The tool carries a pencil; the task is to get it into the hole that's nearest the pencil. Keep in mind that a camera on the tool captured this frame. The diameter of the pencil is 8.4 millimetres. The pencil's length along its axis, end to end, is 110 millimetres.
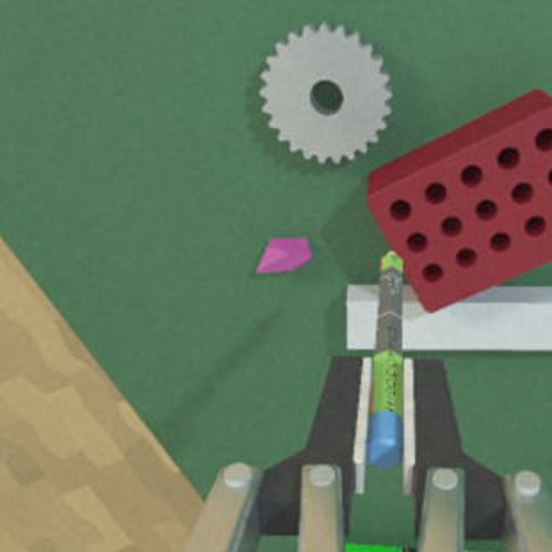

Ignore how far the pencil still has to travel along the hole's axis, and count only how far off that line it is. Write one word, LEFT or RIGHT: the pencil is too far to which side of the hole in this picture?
LEFT
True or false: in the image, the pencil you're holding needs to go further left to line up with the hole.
False
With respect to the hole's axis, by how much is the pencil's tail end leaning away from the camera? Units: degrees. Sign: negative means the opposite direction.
-1
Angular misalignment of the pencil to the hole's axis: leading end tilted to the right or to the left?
right
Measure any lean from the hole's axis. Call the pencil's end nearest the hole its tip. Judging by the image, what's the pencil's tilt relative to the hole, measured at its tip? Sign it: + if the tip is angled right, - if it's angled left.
2°
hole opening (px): [400, 210]
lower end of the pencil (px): [391, 251]
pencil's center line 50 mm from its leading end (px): [389, 317]
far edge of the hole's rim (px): [401, 221]
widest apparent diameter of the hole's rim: 23 px
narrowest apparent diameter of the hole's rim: 22 px
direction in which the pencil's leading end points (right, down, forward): [-0.02, -0.51, 0.86]
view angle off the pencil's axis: 23°
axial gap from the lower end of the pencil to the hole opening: 39.8 mm
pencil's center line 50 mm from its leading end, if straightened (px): [396, 319]
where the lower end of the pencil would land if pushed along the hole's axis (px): [389, 213]
